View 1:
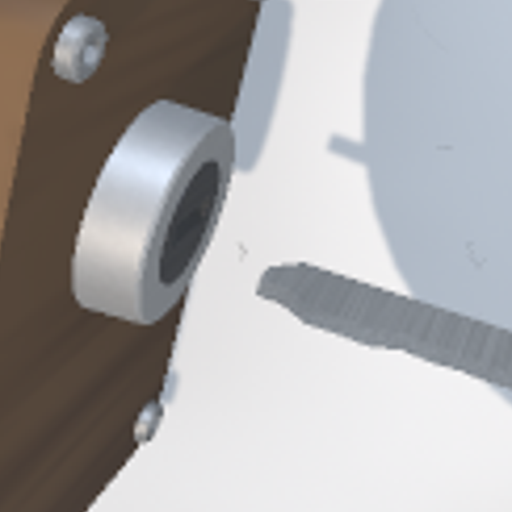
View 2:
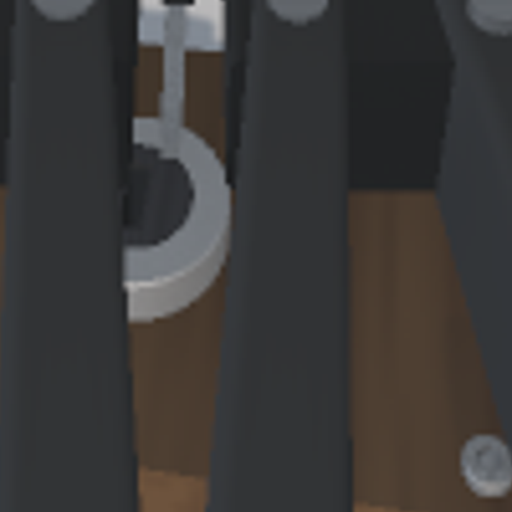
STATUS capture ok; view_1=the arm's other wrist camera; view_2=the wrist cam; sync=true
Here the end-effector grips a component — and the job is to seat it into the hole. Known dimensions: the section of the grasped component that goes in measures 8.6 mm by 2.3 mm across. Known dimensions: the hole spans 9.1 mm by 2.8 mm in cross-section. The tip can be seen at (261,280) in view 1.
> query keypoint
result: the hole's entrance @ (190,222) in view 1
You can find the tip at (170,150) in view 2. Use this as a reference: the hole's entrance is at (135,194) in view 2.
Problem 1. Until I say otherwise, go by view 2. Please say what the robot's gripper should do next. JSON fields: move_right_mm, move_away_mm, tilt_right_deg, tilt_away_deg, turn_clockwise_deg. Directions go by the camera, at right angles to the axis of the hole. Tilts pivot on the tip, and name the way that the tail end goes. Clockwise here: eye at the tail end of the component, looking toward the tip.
{"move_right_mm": -4.3, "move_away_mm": 0.7, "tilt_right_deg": -1, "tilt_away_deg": 0, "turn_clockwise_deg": 8}
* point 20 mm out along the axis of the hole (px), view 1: (370,278)
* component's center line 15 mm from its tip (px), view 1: (392,323)
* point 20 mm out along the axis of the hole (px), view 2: (134,81)
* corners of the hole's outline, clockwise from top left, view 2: (131,162), (152,164), (139,229), (117,226)
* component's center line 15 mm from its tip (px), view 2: (173,62)
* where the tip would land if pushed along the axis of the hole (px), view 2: (169,199)
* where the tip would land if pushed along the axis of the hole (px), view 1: (182,256)
